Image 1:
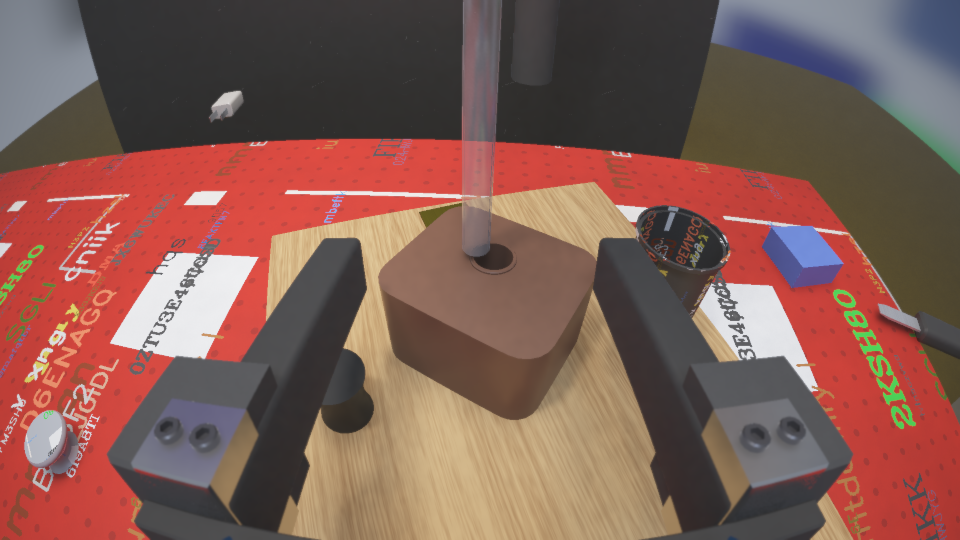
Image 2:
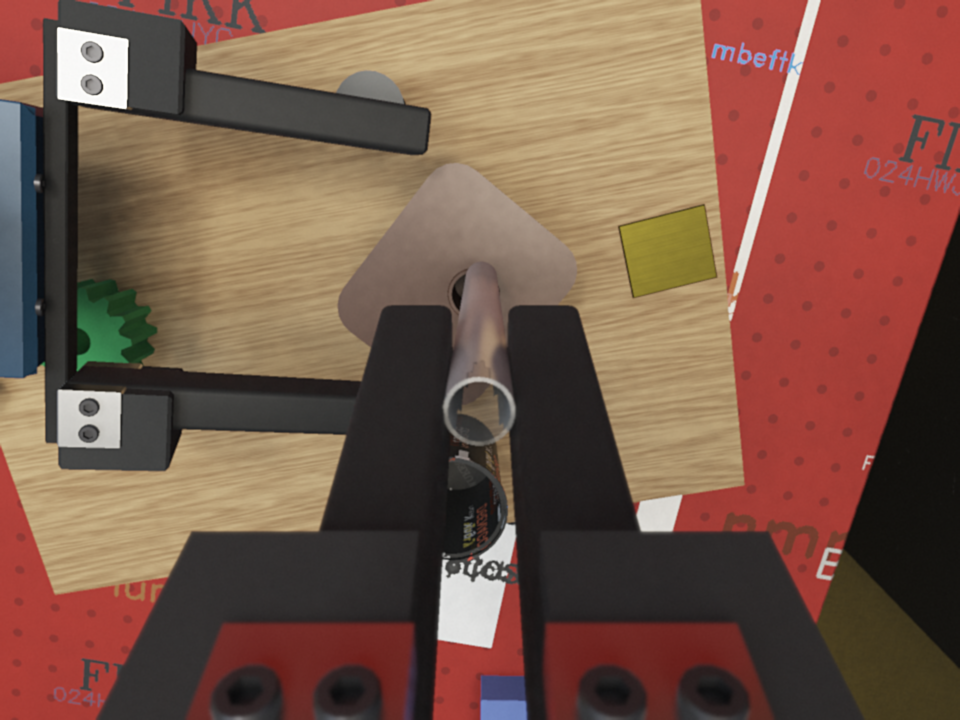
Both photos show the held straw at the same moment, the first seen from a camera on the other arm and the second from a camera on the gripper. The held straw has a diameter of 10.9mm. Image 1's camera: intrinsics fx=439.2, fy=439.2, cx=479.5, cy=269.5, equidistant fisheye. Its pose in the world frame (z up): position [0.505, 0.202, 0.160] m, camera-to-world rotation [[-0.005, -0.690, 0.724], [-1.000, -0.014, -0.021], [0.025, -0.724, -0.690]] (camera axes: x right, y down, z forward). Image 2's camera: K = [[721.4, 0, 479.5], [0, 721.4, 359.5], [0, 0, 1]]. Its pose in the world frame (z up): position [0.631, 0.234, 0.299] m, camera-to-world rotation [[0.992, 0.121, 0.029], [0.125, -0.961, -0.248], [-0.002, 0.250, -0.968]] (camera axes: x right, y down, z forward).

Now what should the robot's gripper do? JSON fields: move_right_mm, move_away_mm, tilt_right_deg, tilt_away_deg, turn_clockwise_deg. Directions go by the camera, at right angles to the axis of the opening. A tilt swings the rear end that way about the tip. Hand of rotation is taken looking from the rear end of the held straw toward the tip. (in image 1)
{"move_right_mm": 7.0, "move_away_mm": -1.6, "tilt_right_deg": 0, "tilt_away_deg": 0, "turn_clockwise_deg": 0}
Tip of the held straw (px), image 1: (475, 247)
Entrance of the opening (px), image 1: (493, 256)
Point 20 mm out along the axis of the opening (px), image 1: (495, 215)
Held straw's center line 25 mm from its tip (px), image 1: (477, 194)
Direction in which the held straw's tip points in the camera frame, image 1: [-0.03, 0.72, 0.69]
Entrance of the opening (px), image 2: (473, 294)
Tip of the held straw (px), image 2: (481, 277)
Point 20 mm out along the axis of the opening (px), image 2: (473, 304)
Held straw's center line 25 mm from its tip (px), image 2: (481, 288)
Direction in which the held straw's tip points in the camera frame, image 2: [0.00, -0.25, 0.97]
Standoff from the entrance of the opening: 0.0029 m
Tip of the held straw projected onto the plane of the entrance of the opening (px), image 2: (481, 276)
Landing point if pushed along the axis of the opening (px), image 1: (475, 252)
